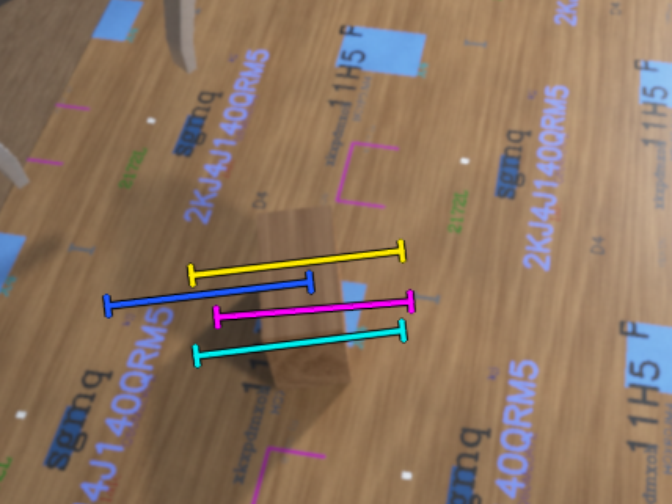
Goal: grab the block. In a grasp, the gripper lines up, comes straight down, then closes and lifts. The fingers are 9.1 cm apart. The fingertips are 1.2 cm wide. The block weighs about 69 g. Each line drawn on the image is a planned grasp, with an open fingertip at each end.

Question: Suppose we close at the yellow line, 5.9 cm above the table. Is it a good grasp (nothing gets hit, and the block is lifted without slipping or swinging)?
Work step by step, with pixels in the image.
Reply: Open fingertips: [191, 275] and [401, 250]
Way in: clear.
Between the pads: nothing. They close 0.7 cm short of it.
Answer: No.
